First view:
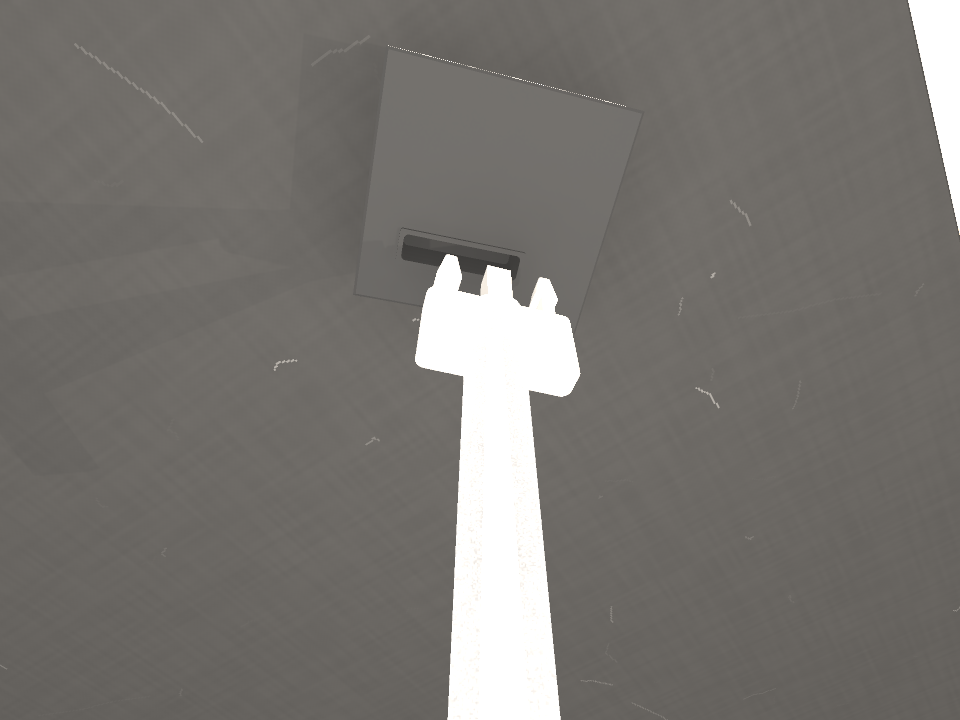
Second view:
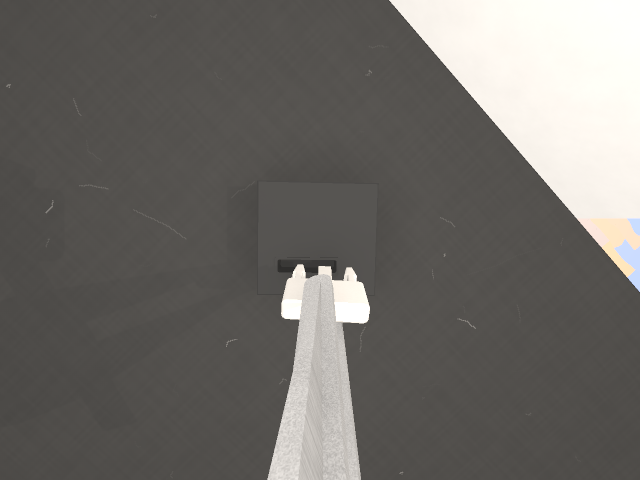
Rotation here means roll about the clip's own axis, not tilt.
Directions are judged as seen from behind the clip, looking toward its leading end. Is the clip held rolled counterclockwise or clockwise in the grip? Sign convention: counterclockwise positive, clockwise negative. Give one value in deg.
-18

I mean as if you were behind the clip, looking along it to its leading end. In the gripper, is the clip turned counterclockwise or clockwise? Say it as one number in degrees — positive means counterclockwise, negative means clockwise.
-18

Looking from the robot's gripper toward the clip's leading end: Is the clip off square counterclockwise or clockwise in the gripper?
Clockwise

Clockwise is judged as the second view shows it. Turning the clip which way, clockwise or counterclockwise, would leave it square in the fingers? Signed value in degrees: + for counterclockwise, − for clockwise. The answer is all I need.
18

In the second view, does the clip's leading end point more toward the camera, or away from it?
Away
